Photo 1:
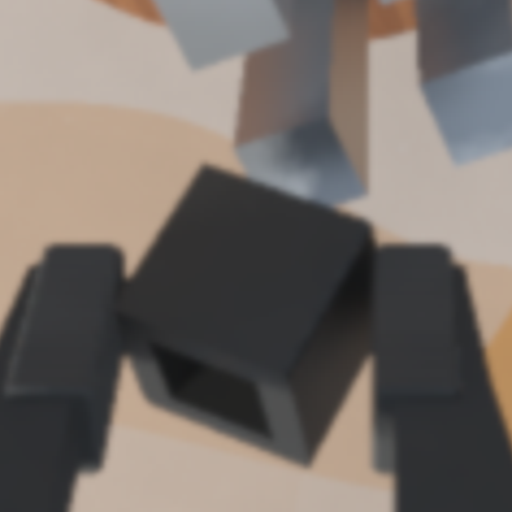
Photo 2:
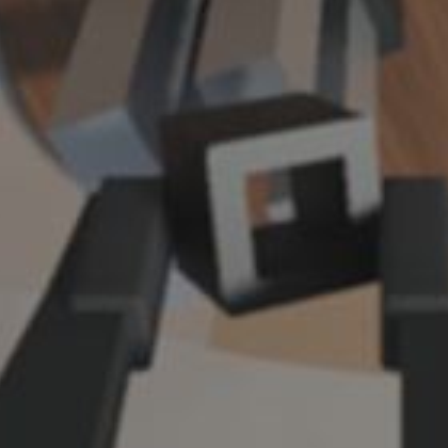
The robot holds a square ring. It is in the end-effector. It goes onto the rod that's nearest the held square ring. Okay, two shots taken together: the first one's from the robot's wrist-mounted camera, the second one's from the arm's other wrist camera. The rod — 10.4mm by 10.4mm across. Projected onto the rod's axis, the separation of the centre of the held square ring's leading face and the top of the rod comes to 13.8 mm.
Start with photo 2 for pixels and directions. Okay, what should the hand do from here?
Swing the square ring's tail end 21° left and 26° to the far side, pivoting on its leading end. Roll it 22° counterclockwise, as seen from its tail end. Shift the square ring 1.3 mm to the near side. Then slide it straight on.

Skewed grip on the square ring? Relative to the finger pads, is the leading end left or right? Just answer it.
Left
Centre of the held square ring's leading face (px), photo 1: (298, 243)
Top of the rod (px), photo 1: (300, 172)
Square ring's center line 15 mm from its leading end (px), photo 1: (222, 372)
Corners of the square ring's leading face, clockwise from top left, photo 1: (200, 158), (375, 220), (390, 322), (230, 263)
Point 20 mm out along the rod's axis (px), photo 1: (292, 294)
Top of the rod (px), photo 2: (253, 102)
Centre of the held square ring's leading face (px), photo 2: (242, 180)
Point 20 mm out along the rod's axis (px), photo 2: (239, 205)
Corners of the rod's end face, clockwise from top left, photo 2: (194, 81), (275, 53), (311, 122), (232, 149)
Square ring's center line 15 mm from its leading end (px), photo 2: (292, 212)
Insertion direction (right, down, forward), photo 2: [0.00, -0.56, 0.83]
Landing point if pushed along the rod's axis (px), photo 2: (251, 111)
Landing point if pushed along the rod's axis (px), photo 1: (303, 162)
